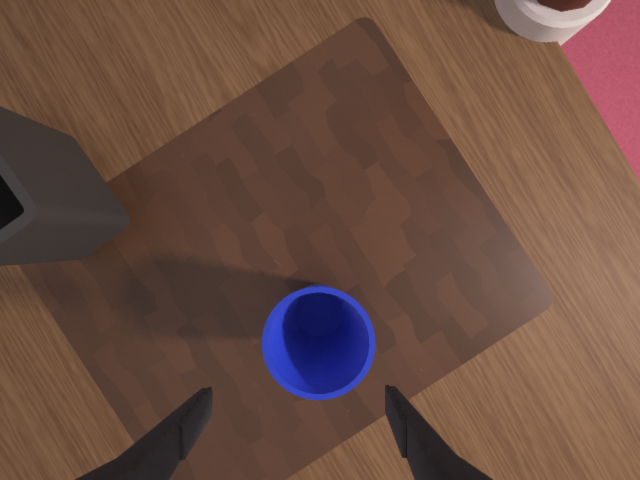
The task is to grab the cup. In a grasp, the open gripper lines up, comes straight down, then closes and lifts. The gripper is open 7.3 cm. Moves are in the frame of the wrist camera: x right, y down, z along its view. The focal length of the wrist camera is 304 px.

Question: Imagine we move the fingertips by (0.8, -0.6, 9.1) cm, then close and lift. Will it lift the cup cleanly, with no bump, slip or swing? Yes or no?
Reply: Yes
